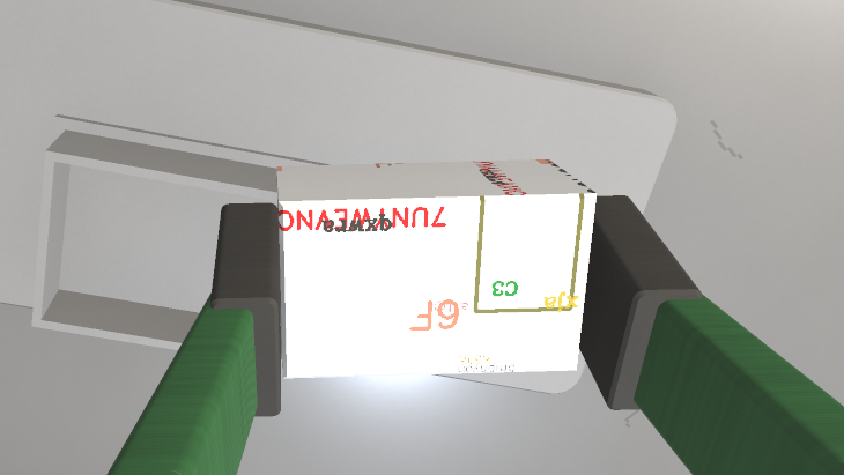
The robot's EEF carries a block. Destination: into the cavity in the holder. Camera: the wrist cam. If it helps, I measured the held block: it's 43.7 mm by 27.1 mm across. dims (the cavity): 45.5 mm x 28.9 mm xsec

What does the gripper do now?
Tilt the block's back end 2.7 degrees away from the viewer, pivoting on its leading end. Turn it 12.0 degrees clockwise, as seen from its back end. Shift the block 38.5 mm to the left and 2.5 mm away from the viewer. Then push it straight in.
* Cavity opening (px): [181, 267]
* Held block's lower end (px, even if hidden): [409, 242]
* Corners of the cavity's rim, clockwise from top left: [54, 161], [330, 211], [296, 362], [41, 320]
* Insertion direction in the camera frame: [-0.01, -0.41, 0.91]
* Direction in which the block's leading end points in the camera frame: [-0.02, -0.36, 0.93]
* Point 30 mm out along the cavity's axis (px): [160, 349]
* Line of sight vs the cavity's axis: 23.1 degrees
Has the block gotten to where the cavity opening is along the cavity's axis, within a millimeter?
Yes
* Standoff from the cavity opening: 1.0 mm
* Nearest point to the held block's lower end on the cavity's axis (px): [181, 269]
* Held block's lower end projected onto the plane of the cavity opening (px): [408, 240]
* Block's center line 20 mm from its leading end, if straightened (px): [429, 290]
